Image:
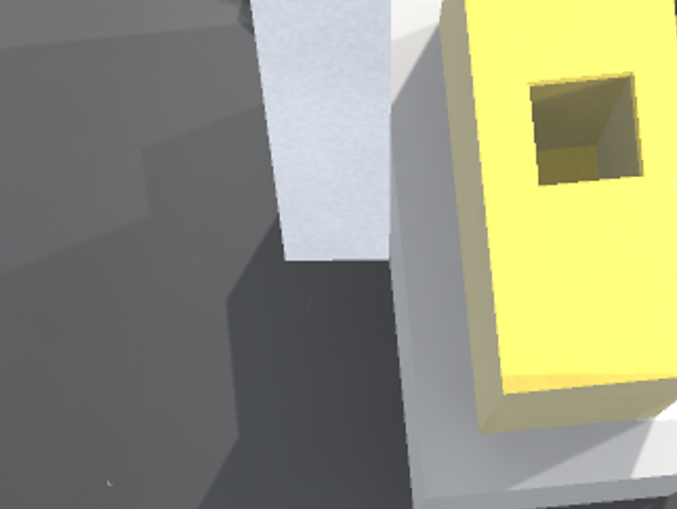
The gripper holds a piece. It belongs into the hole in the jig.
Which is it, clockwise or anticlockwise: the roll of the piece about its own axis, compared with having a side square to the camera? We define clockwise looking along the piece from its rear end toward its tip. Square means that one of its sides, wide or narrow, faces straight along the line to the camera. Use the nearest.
clockwise

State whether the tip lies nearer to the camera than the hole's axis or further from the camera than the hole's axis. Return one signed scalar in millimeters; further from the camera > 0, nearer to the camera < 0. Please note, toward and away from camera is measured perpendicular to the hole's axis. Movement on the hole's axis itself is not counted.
-32.2

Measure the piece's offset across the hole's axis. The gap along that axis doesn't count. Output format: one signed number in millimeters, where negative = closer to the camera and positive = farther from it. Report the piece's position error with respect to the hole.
-32.2

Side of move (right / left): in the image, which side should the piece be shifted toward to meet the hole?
Right

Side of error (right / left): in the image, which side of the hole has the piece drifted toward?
Left

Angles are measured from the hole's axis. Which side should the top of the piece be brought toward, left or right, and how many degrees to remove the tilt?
Right, 5°

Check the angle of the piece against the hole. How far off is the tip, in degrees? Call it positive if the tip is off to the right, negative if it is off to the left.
+5°

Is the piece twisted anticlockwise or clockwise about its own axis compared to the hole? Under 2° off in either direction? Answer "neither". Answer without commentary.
clockwise

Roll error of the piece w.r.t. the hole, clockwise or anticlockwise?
clockwise

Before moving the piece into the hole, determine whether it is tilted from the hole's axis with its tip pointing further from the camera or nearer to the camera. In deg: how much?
11° nearer

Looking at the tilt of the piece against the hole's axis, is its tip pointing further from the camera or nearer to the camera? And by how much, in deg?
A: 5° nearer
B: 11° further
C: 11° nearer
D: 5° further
C
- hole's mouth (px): (585, 129)
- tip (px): (337, 213)
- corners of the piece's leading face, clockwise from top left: (286, 167), (388, 165), (389, 259), (285, 260)
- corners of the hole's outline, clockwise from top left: (529, 84), (630, 74), (640, 175), (539, 185)
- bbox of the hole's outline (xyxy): [529, 74, 640, 185]
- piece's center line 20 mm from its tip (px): (332, 133)
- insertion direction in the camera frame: [0.02, 0.02, 1.00]
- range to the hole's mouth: 25.6 cm
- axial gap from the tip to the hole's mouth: 32.3 mm
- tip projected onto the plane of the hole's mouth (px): (338, 272)
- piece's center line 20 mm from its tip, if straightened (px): (337, 165)
